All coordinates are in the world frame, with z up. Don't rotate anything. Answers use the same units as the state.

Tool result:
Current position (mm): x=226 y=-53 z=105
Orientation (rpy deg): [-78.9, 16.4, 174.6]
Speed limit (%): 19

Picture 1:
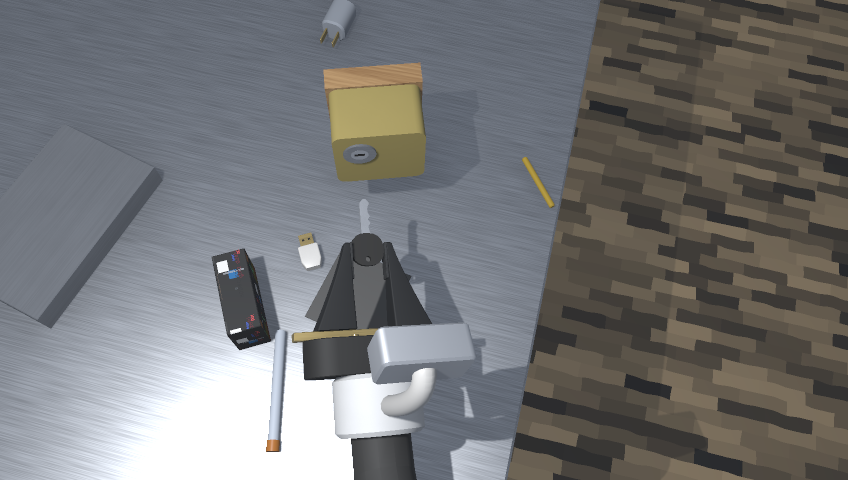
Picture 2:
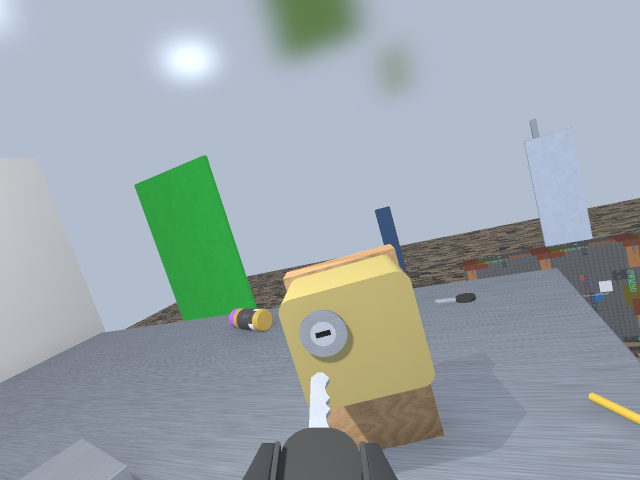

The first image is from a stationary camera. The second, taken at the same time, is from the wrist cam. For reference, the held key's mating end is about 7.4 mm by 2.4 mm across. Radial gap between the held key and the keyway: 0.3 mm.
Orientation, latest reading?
[-78.9, 16.4, 174.6]

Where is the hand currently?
x=226 y=-53 z=105
